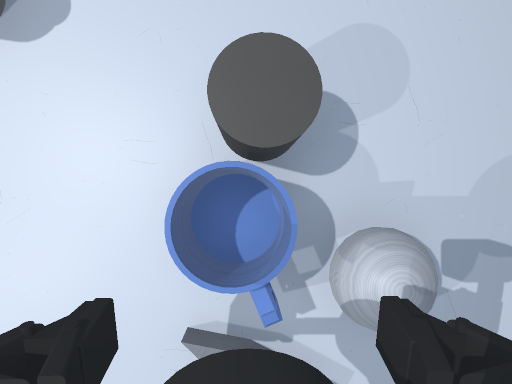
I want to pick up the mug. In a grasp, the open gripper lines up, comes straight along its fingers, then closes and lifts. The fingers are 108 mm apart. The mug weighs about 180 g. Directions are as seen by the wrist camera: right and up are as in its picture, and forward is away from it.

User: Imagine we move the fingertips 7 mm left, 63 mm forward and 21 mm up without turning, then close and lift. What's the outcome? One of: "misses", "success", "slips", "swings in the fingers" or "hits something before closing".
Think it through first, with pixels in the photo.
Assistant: Open fingertips: (147, 249) and (330, 248)
Their height above the table: 69 mm
Way in: clear.
The fingers overlap it by 10 mm from their tips.
Width at the pads: 74 mm
Once gripped, the pads press on it head-on.
Weight: about 180 g
Center of mass: (237, 229)
The pads can hold that.
Answer: success
